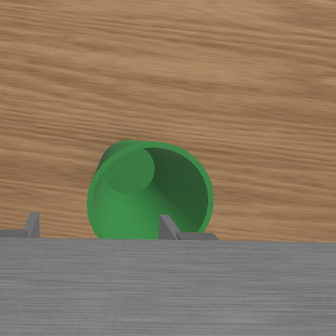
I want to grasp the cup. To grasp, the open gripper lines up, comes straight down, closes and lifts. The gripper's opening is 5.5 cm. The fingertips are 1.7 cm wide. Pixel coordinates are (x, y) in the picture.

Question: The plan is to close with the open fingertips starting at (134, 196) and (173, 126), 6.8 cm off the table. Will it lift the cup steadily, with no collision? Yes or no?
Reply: Yes
